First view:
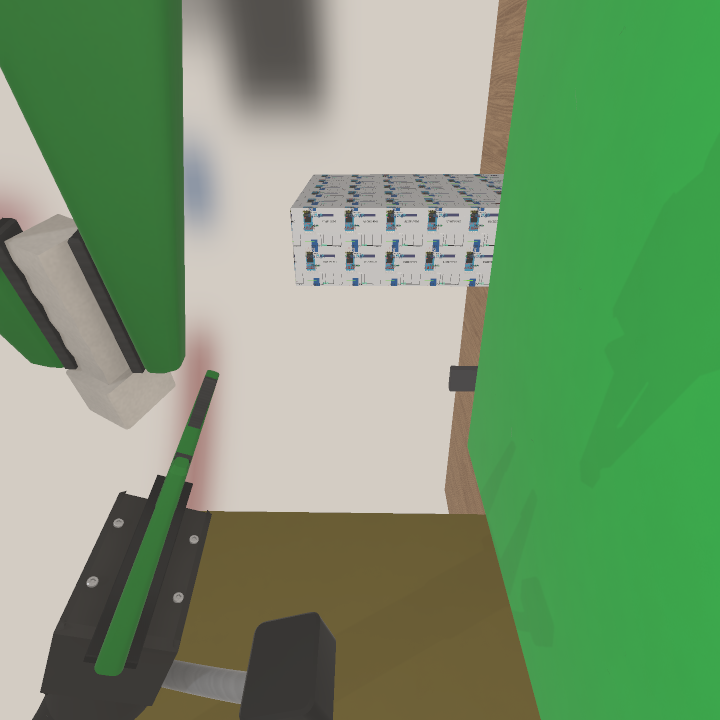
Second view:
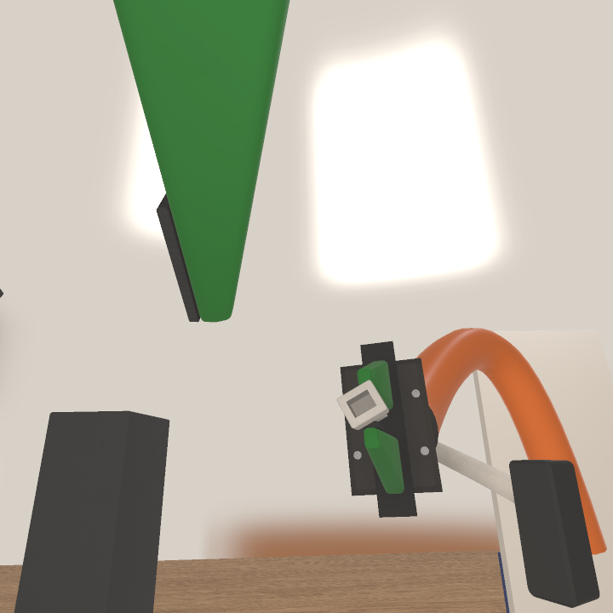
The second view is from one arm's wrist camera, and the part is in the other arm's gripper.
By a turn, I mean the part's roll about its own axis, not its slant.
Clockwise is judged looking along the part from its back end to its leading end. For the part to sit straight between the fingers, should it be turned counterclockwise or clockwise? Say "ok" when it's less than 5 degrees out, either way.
counterclockwise
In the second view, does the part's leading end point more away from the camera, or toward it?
toward
